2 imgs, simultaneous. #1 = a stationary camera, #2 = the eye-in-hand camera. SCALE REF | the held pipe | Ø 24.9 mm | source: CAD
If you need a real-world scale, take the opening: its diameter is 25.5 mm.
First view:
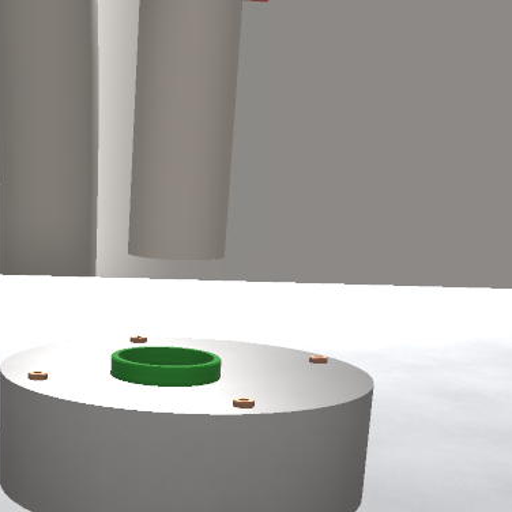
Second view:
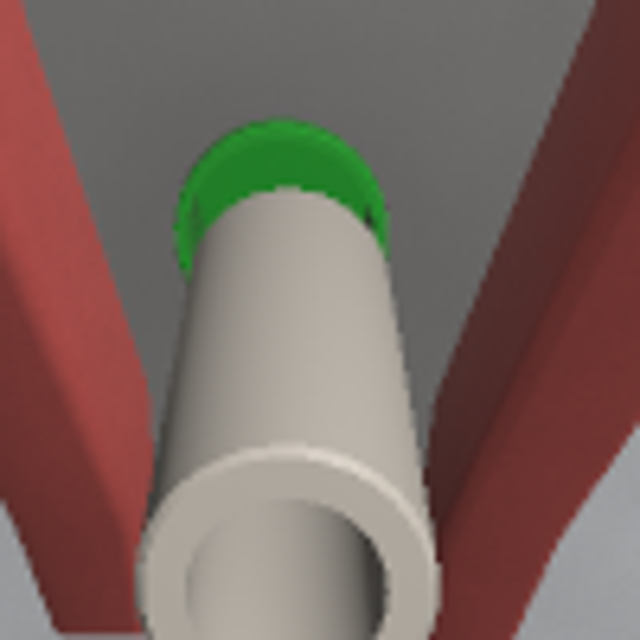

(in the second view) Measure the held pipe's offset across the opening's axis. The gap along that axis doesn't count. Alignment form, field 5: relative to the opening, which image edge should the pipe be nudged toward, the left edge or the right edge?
Left edge
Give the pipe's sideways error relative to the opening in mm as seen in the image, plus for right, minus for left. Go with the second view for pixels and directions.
+1 mm
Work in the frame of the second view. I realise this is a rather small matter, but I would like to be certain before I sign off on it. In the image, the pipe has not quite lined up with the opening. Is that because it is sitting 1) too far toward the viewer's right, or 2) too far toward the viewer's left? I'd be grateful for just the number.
1
